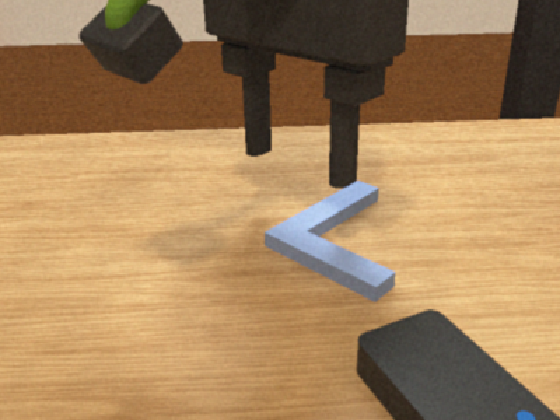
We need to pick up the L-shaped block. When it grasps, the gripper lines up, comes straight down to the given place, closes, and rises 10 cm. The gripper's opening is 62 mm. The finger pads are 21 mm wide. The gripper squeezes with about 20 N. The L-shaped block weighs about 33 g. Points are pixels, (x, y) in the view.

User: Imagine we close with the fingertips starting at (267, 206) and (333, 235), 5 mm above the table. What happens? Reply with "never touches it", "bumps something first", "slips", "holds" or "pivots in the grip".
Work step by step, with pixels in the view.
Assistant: Way in: clear.
The fingers overlap it by 6 mm from their tips.
Width at the pads: 19 mm
Once gripped, the pads press on it head-on.
Weight: about 33 g
Center of mass: (330, 233), 18 mm horizontally from the middle of where it's gripped
The pads can hold that.
Answer: holds
